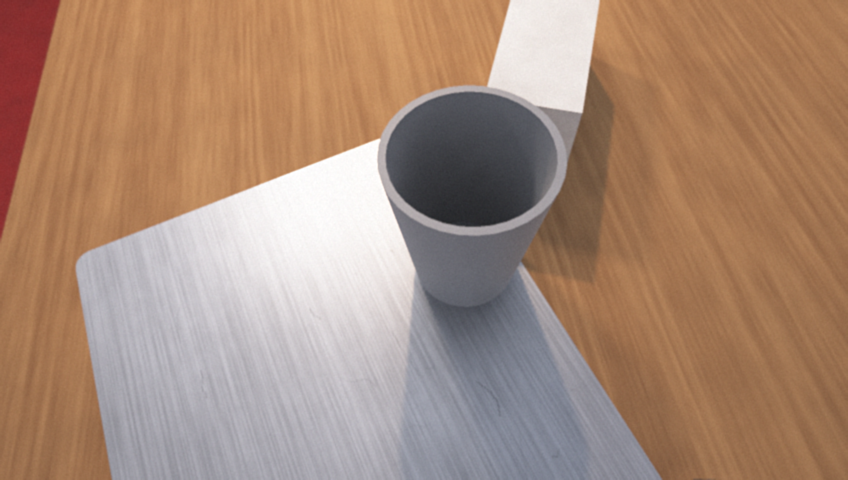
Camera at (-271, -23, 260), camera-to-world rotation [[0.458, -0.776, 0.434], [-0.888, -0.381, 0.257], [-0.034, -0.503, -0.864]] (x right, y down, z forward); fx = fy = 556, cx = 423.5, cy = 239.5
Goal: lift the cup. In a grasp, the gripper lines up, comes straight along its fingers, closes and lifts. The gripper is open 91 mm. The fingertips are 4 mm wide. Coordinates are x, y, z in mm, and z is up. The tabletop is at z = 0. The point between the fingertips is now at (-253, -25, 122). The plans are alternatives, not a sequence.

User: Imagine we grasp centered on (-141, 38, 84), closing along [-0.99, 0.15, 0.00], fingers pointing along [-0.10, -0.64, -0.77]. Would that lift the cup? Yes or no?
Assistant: Yes

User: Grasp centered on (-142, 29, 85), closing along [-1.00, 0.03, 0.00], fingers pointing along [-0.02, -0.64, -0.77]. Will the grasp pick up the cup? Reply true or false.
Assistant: true

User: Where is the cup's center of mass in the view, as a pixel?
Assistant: (466, 218)
